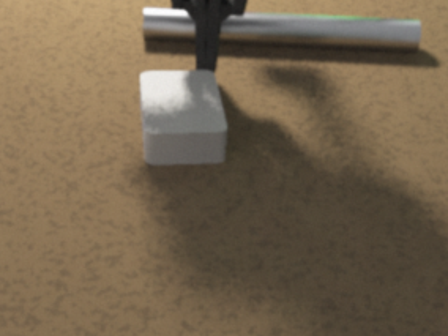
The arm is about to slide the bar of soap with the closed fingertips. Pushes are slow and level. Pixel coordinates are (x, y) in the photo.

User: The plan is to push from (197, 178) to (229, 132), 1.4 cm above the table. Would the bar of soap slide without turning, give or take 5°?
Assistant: No
